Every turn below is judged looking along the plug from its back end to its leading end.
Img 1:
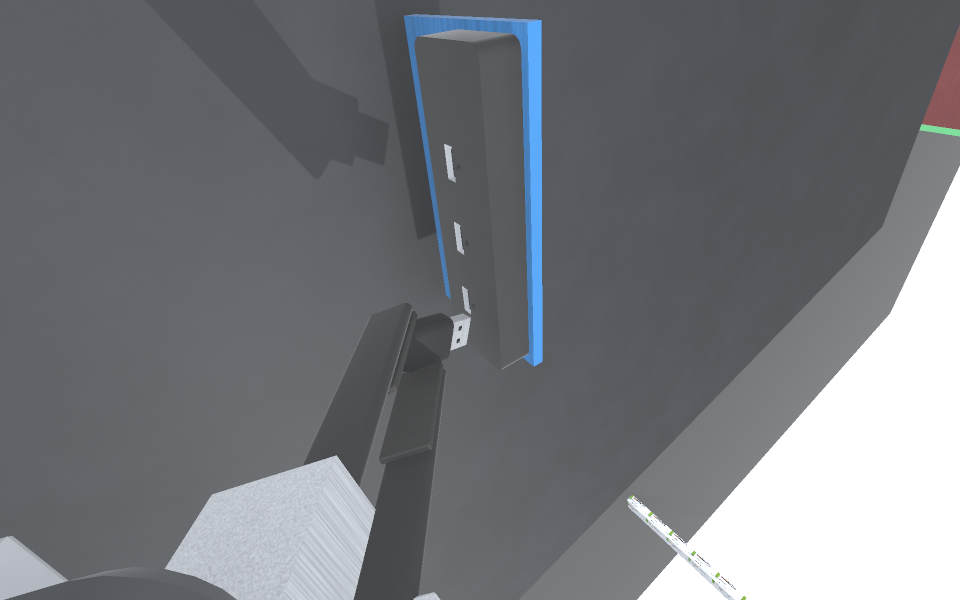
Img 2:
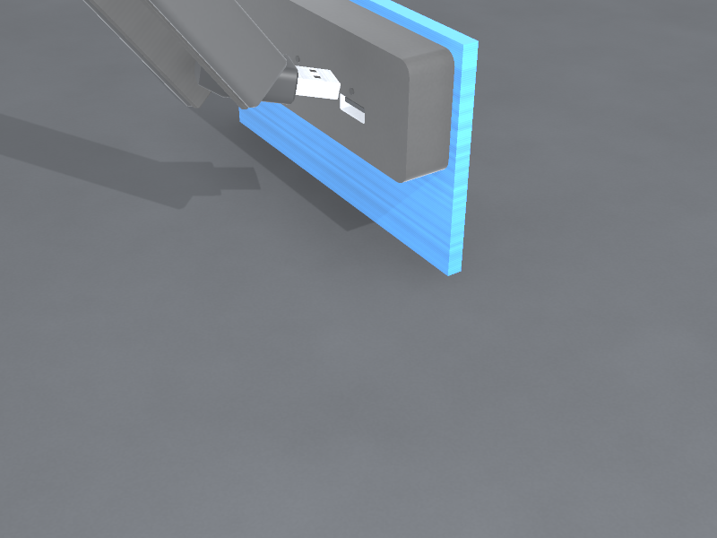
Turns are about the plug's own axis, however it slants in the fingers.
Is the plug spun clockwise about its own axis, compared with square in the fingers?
yes
